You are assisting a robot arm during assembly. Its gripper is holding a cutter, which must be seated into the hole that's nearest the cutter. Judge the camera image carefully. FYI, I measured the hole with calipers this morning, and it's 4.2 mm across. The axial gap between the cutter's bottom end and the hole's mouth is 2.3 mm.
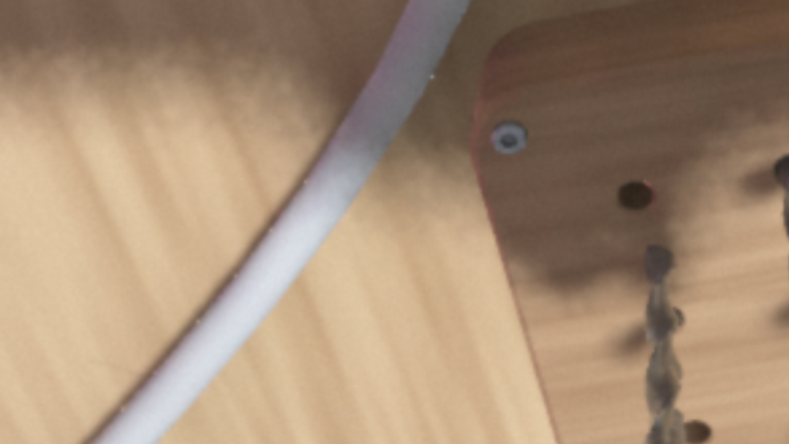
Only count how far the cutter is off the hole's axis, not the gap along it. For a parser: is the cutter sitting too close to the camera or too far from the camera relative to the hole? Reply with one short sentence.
It is too far from the camera.
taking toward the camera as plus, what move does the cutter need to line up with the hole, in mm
+6.2 mm
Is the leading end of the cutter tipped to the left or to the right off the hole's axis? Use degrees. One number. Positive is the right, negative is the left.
-0.2
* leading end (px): (661, 252)
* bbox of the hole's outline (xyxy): [617, 183, 653, 212]
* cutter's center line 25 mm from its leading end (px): (663, 416)
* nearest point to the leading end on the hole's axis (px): (635, 210)
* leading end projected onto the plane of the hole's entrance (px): (661, 239)
